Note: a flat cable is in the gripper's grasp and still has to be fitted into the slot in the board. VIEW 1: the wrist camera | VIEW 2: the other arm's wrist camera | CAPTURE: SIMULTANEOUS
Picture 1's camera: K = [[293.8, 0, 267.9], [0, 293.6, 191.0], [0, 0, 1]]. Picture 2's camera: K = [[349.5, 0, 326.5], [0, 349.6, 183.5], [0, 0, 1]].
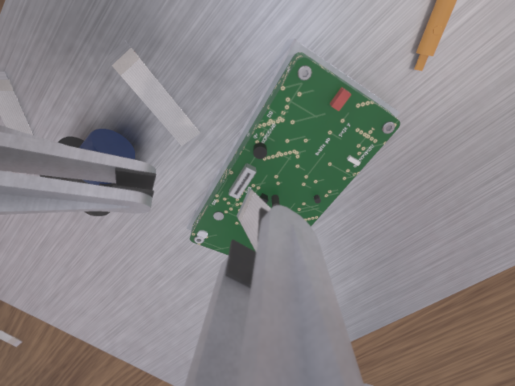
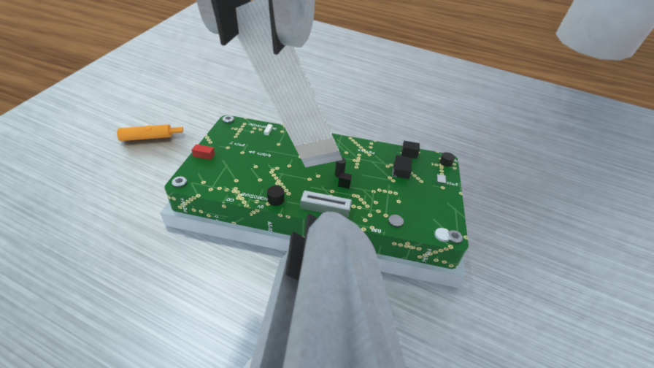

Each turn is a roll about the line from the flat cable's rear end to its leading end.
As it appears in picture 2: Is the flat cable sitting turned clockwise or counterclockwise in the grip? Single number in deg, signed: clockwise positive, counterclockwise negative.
-8

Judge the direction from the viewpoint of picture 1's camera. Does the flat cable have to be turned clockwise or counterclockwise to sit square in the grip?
Clockwise

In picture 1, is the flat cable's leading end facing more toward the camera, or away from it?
Away

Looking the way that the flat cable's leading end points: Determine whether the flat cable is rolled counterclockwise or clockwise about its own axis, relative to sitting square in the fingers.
Counterclockwise

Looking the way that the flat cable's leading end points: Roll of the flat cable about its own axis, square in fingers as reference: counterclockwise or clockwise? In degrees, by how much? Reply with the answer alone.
Counterclockwise, 8°
